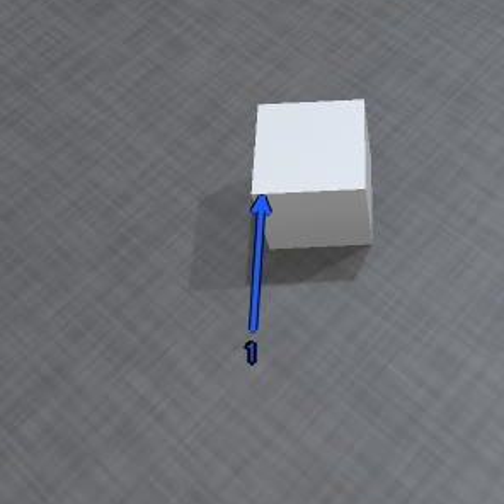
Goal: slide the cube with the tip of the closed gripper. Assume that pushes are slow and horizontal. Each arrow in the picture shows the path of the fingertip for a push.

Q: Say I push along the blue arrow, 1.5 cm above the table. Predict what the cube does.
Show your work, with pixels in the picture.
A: The push goes from (253, 329) to (261, 197).
In the picture, it goes mostly up.
The center of mass is at (316, 175). Projected to the push's height, it's at (313, 163).
The push's line passes left of the center of mass.
Pushing up, left of the center of mass, turns it clockwise.
Answer: It slides, and turns clockwise by about 25° (seen from above).
